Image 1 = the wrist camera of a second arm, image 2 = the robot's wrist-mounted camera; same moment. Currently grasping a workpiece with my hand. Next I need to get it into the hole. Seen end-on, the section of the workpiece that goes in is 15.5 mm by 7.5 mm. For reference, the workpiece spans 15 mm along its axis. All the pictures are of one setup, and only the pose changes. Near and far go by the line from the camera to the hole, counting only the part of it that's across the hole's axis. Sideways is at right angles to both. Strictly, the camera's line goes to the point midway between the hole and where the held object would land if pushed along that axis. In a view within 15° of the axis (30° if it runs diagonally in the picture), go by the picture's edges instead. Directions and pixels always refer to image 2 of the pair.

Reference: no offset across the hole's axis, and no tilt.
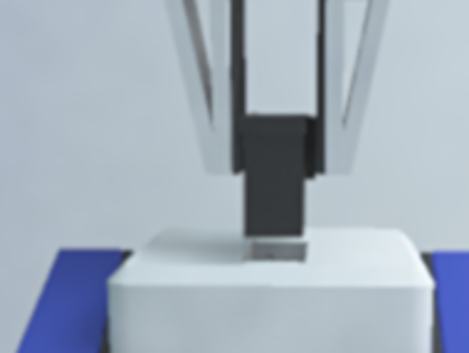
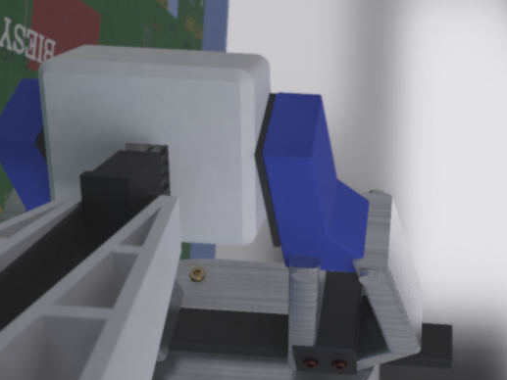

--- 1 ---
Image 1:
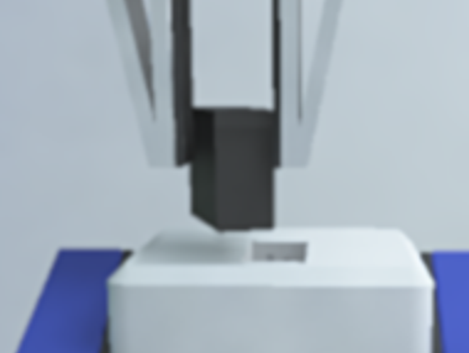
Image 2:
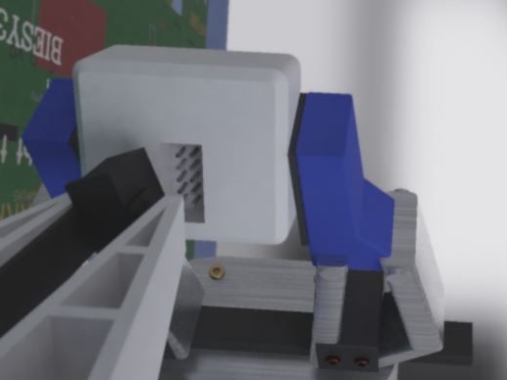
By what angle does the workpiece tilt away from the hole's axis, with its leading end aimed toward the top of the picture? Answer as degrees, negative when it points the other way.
1
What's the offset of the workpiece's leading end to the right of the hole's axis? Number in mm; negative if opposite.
-6.1
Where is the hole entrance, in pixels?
(182, 183)
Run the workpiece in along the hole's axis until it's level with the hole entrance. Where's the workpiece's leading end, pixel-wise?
(150, 181)

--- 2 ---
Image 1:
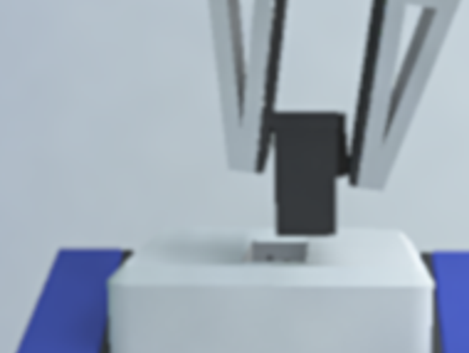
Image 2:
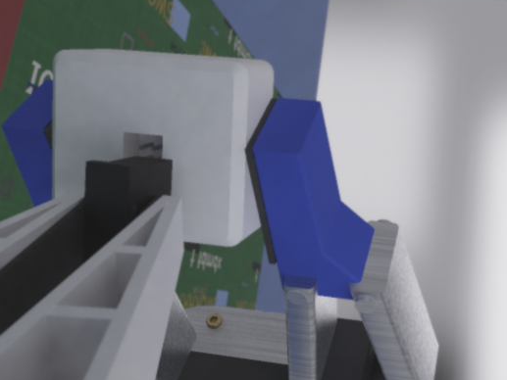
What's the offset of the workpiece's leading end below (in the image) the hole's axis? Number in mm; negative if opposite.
4.9
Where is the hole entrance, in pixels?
(142, 175)
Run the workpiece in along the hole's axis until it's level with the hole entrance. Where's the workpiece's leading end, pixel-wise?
(161, 194)

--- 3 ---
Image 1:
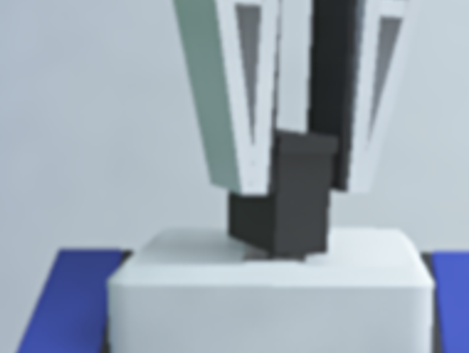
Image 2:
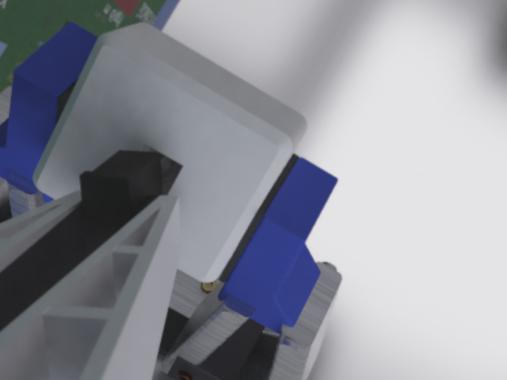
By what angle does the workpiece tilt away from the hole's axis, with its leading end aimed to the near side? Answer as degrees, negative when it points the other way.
-1
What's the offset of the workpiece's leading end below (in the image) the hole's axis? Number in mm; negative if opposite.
-0.2
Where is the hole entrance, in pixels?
(145, 189)
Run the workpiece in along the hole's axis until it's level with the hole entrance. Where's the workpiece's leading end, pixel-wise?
(144, 188)

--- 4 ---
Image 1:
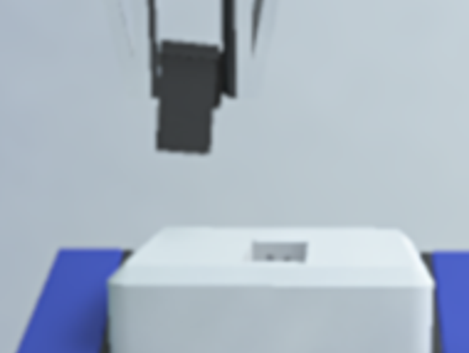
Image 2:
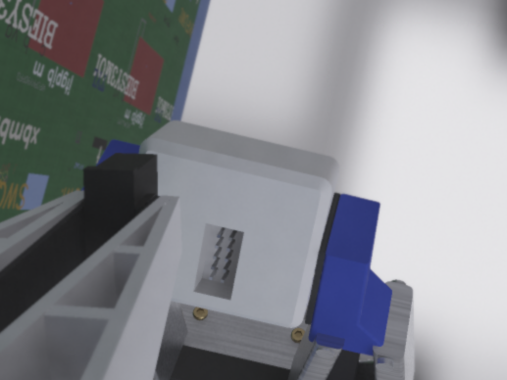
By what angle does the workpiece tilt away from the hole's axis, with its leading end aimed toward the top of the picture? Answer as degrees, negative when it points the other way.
-4
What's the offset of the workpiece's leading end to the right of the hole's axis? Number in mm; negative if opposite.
-10.6
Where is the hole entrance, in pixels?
(218, 262)
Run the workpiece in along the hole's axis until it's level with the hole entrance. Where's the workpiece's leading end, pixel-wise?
(160, 172)
